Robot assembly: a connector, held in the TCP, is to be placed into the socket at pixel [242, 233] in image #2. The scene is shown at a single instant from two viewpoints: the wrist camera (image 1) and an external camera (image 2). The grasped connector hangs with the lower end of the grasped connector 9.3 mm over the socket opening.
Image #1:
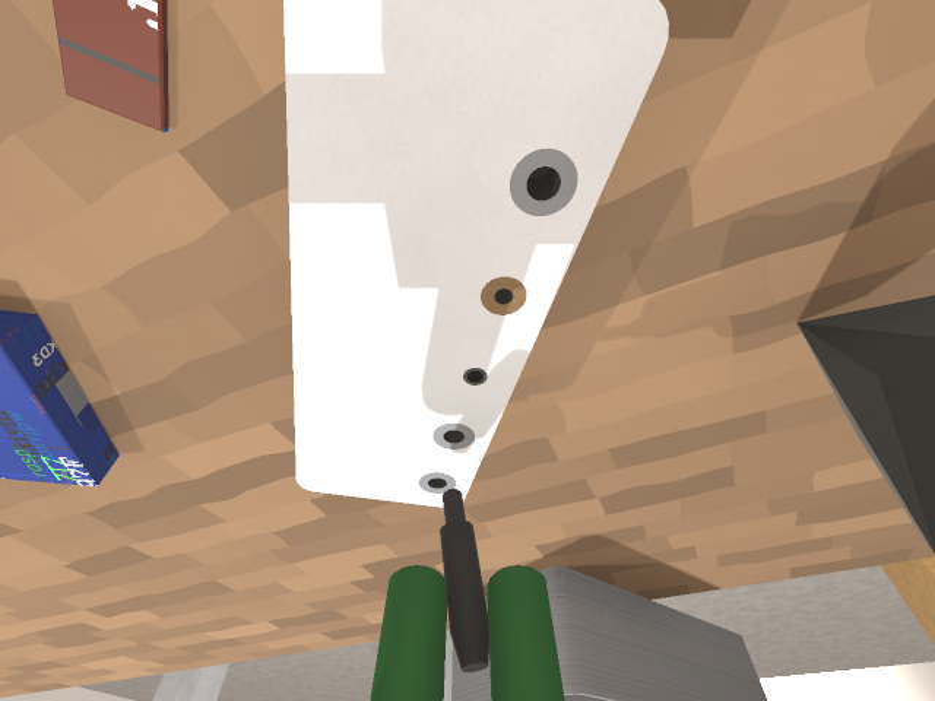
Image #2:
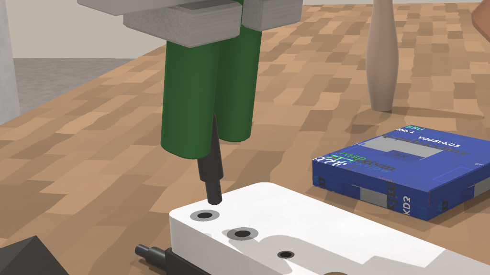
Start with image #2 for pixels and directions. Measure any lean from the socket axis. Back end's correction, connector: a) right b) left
a
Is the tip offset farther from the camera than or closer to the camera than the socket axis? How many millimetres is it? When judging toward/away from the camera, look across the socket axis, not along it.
9 mm farther
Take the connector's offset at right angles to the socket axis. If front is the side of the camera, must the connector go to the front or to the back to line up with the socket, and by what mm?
To the front, 9 mm.
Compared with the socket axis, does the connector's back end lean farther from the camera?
no
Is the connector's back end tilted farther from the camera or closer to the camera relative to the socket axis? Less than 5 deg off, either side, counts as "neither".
closer
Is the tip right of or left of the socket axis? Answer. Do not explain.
left
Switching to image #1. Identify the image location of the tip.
[451, 492]
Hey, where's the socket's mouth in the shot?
[454, 436]
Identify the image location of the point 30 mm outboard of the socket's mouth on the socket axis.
[450, 544]
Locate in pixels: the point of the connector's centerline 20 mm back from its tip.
[461, 564]
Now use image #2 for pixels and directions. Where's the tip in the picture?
[215, 202]
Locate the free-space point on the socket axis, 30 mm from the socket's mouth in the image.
[239, 156]
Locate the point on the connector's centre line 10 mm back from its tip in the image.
[212, 179]
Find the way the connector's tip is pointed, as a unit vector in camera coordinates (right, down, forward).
[0.10, 0.91, 0.41]
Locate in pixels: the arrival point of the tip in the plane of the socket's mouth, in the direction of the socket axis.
[216, 225]
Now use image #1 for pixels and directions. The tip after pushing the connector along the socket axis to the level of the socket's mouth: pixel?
[452, 464]
